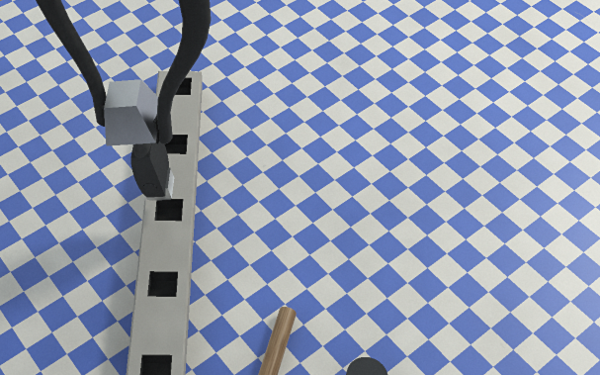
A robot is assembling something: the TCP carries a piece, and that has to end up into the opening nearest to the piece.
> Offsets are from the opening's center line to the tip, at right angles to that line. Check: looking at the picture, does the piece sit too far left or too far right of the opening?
Too far left
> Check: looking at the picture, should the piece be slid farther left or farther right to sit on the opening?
Farther right
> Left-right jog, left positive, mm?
-2.4 mm
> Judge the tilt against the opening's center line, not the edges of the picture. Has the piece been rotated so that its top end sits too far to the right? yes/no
no
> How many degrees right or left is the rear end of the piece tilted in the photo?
10.0° left.
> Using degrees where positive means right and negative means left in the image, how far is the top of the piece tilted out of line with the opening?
-10.0°
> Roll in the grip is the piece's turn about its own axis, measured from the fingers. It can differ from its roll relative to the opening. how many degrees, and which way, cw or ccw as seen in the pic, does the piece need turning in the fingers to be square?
16.9° cw
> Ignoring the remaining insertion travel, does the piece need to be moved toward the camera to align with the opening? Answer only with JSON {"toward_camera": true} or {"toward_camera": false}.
{"toward_camera": true}
